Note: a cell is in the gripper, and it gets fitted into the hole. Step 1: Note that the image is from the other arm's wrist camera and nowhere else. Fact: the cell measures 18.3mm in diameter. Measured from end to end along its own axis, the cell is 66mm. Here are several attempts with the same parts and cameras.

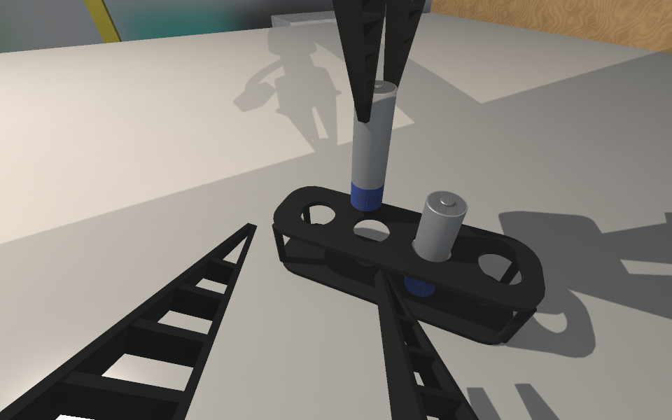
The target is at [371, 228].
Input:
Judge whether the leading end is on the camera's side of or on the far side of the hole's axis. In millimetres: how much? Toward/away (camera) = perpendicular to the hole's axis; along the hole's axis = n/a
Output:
far side, 14.9 mm
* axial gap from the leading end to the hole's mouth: 6.7 mm

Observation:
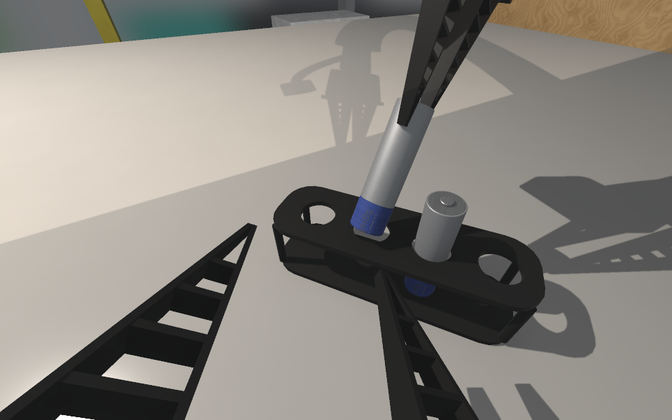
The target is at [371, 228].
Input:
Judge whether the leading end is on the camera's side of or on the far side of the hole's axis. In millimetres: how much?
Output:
camera's side, 7.1 mm
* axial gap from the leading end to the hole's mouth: 6.9 mm

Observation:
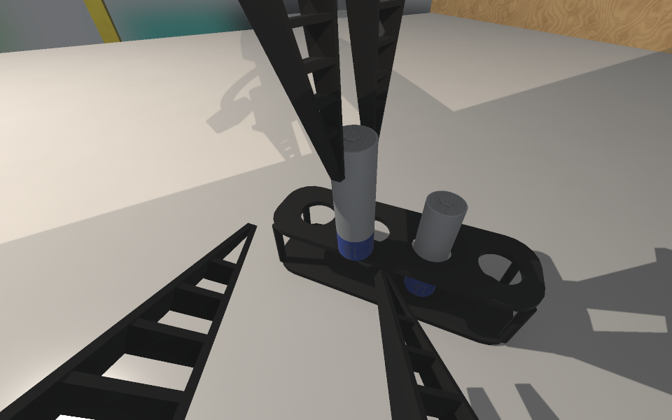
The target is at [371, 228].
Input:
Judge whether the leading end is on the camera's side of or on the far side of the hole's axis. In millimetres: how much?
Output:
camera's side, 15.0 mm
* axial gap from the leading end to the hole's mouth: 1.0 mm

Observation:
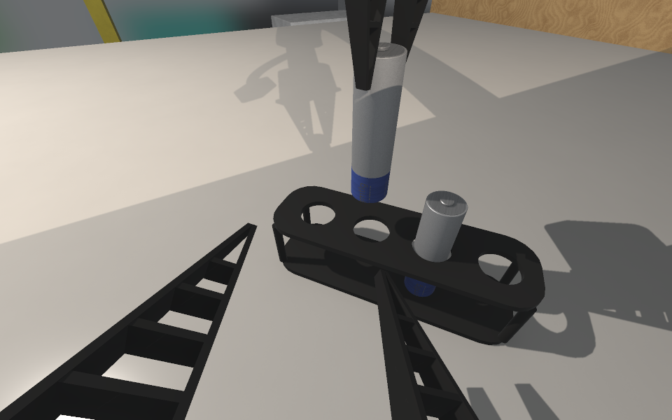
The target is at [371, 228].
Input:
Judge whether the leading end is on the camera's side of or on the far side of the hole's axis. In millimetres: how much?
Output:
far side, 1.9 mm
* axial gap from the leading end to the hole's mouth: 24.6 mm

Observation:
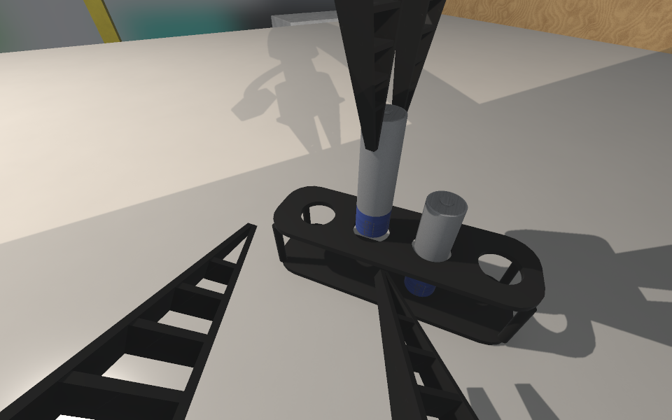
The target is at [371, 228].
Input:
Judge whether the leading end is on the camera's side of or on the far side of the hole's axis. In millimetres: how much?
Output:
0.0 mm
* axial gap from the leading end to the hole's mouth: 1.9 mm

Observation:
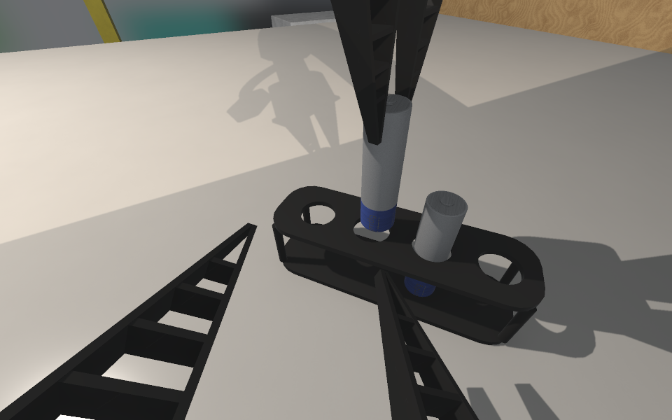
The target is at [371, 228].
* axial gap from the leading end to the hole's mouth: 6.8 mm
